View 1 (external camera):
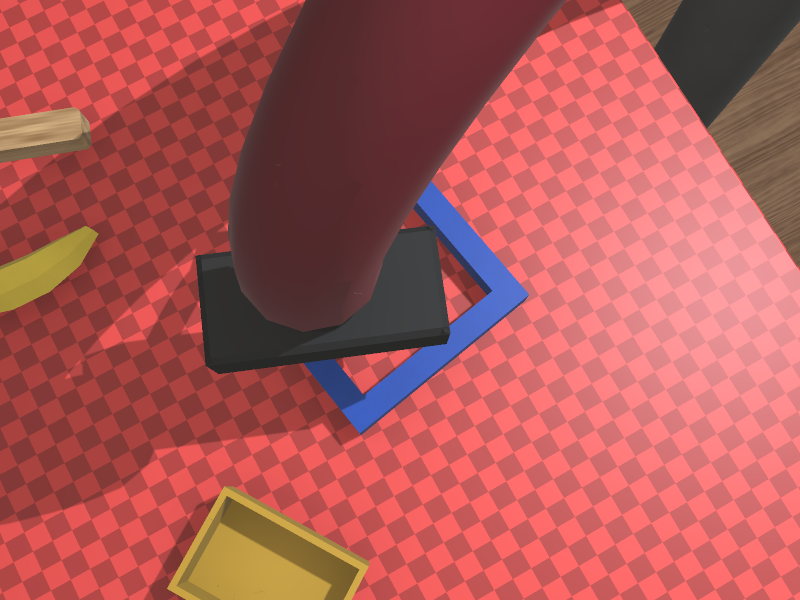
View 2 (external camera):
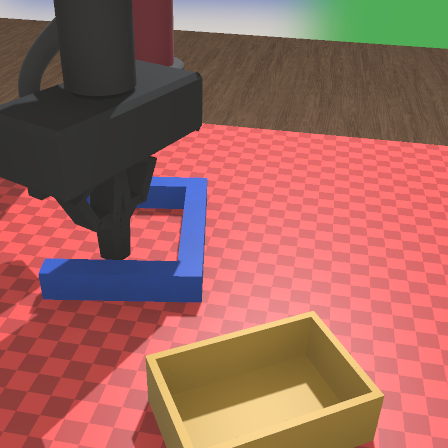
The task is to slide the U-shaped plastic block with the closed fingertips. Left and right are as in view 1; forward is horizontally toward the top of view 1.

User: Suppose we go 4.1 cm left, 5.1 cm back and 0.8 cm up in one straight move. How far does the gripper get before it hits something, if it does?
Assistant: About 0.3 cm
